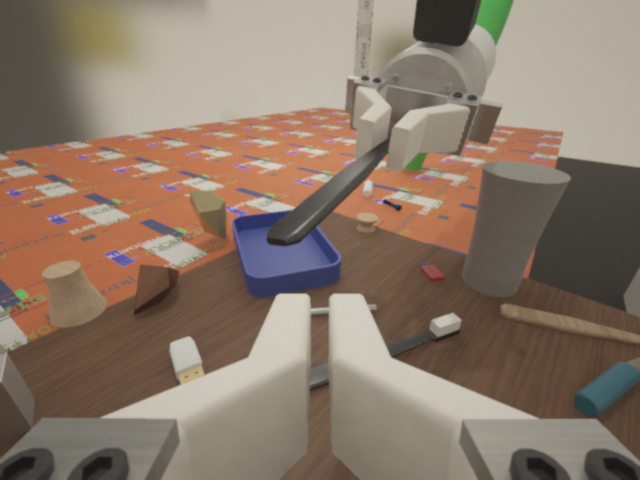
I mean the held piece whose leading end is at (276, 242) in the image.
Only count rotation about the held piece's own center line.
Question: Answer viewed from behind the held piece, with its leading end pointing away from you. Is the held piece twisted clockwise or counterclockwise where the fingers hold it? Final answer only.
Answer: Clockwise
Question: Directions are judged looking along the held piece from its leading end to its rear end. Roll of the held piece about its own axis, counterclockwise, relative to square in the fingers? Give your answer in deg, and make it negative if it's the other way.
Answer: +19
